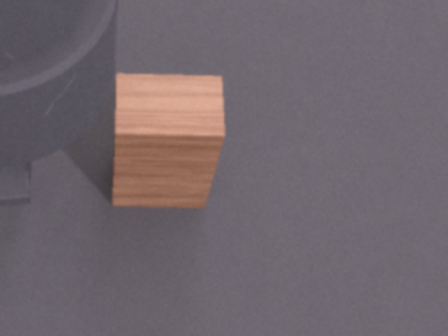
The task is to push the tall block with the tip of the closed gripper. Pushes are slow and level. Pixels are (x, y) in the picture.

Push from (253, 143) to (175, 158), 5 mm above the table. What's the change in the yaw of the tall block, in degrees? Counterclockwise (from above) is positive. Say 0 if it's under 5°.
8

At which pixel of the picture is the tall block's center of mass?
(163, 145)
